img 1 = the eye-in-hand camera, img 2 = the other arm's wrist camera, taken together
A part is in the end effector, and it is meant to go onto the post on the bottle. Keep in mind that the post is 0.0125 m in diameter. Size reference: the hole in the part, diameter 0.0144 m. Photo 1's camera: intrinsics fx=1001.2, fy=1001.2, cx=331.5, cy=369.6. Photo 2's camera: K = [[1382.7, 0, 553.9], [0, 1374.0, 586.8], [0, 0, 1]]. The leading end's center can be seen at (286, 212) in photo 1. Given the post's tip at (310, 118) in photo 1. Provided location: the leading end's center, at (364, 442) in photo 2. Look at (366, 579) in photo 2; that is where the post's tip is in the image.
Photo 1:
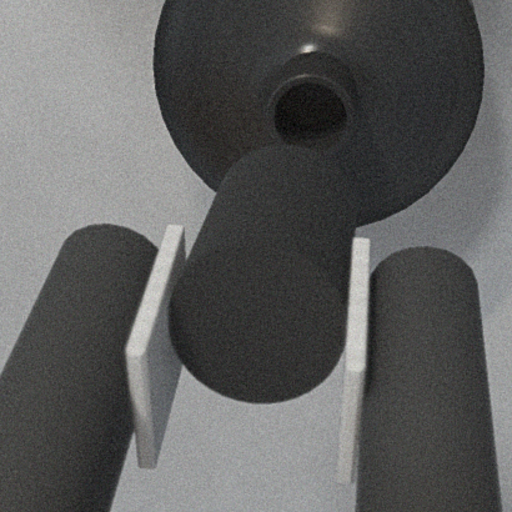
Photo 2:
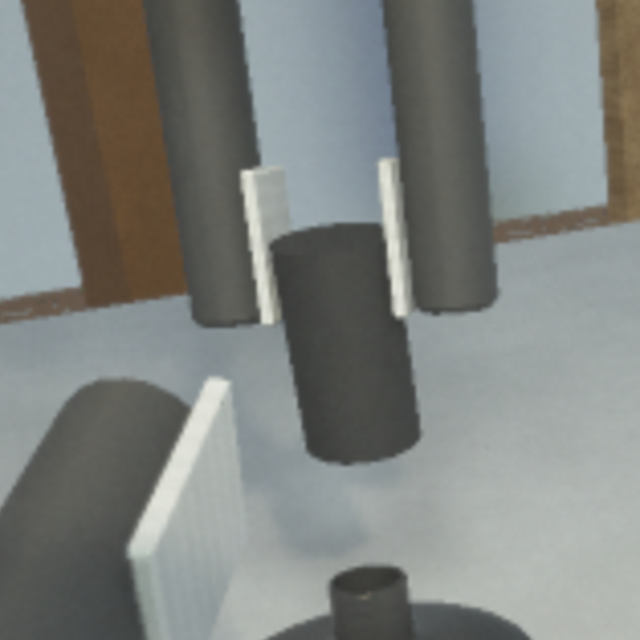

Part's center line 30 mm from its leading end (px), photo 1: (258, 320)
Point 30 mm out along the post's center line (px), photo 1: (292, 212)
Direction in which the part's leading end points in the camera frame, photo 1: [0.05, -0.49, 0.87]
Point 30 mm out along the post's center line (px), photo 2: (340, 394)
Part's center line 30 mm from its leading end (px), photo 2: (333, 249)
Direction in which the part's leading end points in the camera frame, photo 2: [0.08, 0.87, 0.48]
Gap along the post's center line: 21.1 mm
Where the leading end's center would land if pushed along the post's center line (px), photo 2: (381, 568)
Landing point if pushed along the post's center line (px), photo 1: (299, 148)
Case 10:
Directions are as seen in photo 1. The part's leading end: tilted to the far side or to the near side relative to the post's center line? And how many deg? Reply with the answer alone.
Far side, 5 deg
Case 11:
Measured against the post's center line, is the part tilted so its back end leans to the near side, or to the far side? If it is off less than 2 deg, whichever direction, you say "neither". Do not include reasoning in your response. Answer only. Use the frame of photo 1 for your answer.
Near side
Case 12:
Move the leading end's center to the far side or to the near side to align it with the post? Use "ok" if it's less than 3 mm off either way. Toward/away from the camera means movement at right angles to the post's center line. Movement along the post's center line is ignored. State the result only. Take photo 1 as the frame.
Near side
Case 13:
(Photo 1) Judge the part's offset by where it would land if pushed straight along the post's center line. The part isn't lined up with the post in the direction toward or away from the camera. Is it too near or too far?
Too far
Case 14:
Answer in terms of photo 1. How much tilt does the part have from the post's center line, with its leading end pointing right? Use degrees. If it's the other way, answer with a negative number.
1
